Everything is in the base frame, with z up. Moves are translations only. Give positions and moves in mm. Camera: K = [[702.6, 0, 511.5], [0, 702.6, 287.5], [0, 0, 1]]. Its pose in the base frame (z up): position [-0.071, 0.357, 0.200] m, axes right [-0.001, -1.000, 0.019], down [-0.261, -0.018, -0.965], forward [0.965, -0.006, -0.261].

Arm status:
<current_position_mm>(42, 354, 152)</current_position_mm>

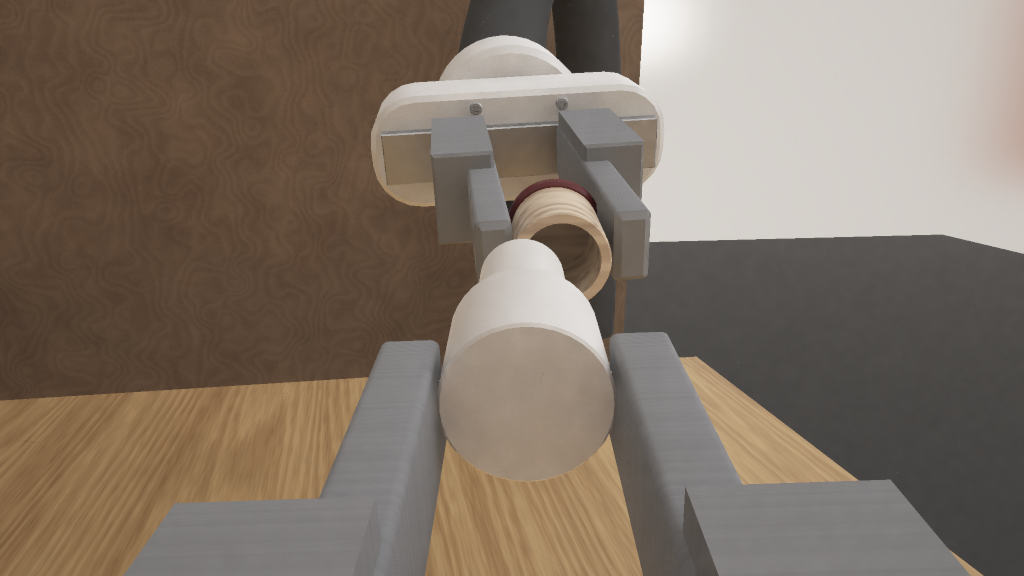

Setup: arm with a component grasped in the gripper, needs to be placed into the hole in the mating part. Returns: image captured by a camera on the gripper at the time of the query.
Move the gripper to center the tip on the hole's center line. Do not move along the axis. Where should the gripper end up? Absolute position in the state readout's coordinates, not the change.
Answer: (42, 344, 151)
